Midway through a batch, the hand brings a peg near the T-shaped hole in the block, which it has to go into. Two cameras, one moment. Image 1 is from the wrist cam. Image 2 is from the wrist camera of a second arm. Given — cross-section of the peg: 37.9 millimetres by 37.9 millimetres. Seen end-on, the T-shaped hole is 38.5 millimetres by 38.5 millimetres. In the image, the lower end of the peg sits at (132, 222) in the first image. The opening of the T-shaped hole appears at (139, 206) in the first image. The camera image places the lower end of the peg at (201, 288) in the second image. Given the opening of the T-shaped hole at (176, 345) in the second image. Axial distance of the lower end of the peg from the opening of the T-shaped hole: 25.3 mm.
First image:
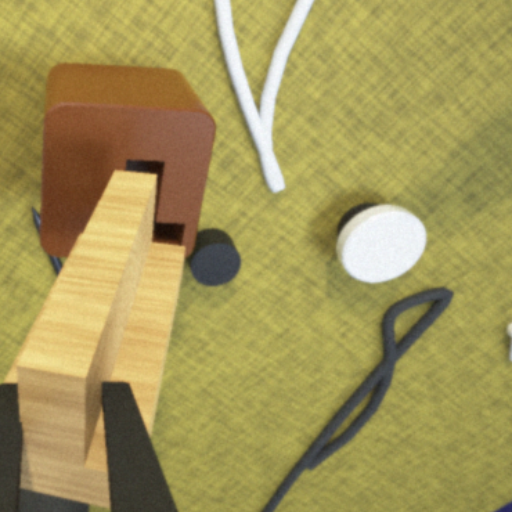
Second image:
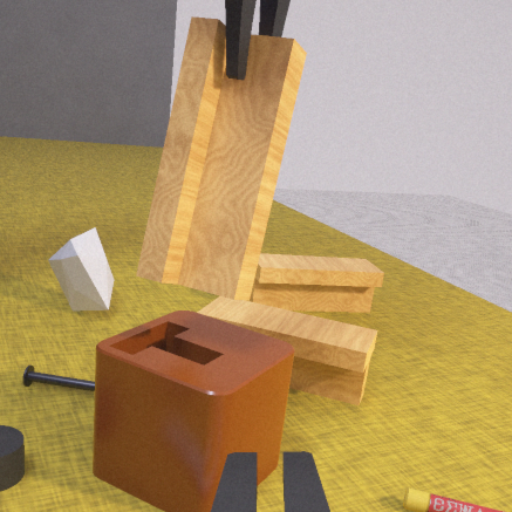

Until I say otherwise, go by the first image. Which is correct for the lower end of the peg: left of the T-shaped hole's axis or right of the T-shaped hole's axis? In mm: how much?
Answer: left, 3.9 mm
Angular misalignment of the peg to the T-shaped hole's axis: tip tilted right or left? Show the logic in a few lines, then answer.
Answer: Tip at (132, 222)
50 mm back along its center line: (102, 303)
If it were straight, that would be at (151, 306)
The difference has a component of 47.5 px left
At about 3.56 px/mm, that's 47.5 / 3.56 = 13.3 mm
Its rear end leans asin(13.3 / 50) = 15° that way, so its tip points right
Answer: right
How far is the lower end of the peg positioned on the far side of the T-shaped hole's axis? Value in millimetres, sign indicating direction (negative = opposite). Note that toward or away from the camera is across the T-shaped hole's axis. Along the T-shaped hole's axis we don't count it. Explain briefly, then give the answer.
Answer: The first image: tip at (132, 222), T-shaped hole at (139, 206)
The second image: tip at (201, 288), T-shaped hole at (176, 345)
Let g be the gap along the axis, d the offset away from the first image's camera, and s the offset to the right in the first image
s ≈ -3.9 mm
In the first image it looks 4.9 mm out along the axis: 0.46 g + 0.89 d + 0.02 s = 4.9
In the second image it looks 23.8 mm out along the axis: 0.91 g + 0.12 d - 0.39 s = 23.8
Solving: g = 25.5 mm, d = -7.6 mm
Answer: -7.6
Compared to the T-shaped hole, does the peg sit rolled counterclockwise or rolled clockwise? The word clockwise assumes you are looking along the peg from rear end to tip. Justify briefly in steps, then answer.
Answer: Across its tip, its midline runs from (80, 216) to (187, 229)
Matched to the T-shaped hole, that would run from (80, 213) to (186, 231)
So it's rolled about 3° counterclockwise
Answer: counterclockwise
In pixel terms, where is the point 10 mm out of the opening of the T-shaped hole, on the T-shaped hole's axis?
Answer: (142, 217)
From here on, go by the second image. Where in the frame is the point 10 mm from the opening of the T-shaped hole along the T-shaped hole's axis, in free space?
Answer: (177, 323)
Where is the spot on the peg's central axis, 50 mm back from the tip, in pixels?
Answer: (228, 167)
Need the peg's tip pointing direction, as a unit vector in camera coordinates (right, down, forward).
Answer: [-0.23, 0.97, 0.10]
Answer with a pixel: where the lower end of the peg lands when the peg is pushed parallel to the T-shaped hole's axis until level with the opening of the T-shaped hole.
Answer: (196, 345)
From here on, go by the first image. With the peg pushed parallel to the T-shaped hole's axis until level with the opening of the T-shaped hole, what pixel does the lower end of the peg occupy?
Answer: (125, 191)
